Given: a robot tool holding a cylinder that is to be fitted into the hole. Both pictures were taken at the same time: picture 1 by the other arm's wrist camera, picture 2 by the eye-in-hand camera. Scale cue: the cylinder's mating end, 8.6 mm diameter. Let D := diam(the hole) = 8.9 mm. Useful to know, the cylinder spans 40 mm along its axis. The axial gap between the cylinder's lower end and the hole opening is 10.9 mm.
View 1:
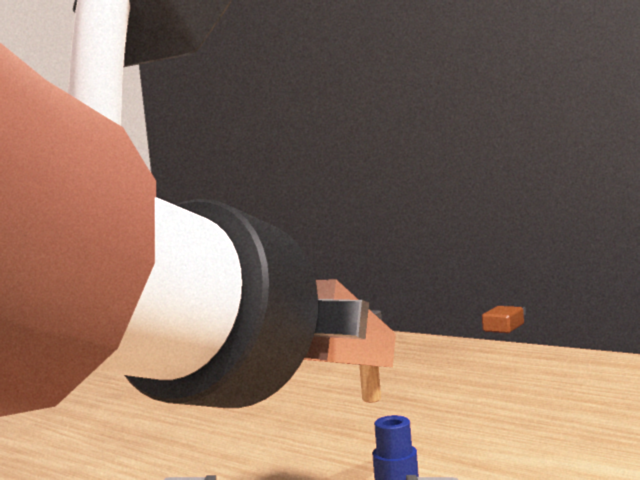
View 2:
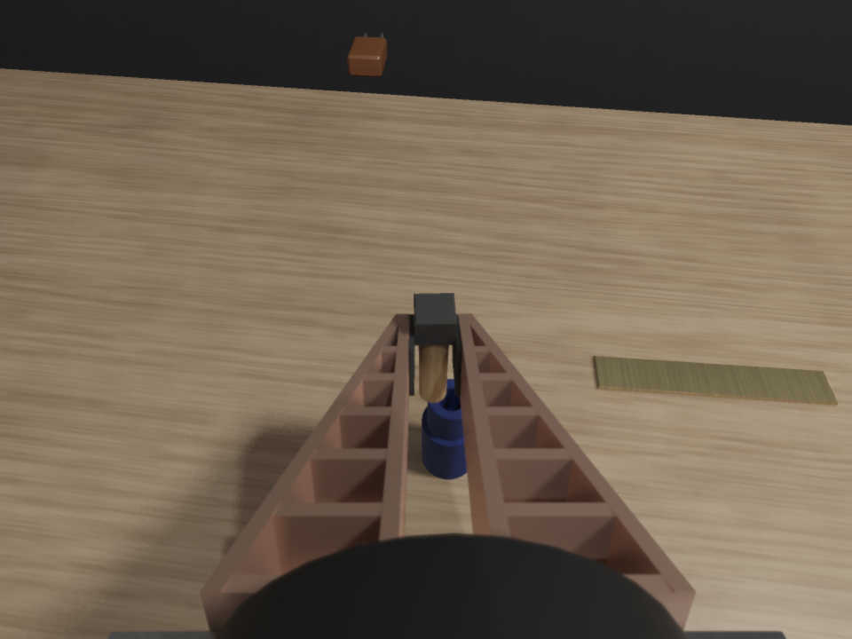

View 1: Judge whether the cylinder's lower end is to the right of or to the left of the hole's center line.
Left

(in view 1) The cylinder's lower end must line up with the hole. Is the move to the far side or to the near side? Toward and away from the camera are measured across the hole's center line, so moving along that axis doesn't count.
Far side

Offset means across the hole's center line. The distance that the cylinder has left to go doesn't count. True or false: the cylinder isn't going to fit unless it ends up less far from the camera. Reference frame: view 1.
False
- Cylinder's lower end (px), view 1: (371, 400)
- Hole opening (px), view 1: (392, 421)
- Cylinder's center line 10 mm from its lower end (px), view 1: (370, 378)
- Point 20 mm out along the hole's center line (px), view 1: (388, 378)
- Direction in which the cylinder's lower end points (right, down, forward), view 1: [0.09, 0.99, 0.12]
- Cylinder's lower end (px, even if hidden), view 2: (432, 392)
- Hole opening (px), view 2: (451, 398)
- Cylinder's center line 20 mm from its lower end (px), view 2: (433, 353)
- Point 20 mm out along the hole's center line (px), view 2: (454, 362)
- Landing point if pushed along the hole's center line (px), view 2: (432, 411)
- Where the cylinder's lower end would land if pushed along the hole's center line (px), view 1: (373, 423)
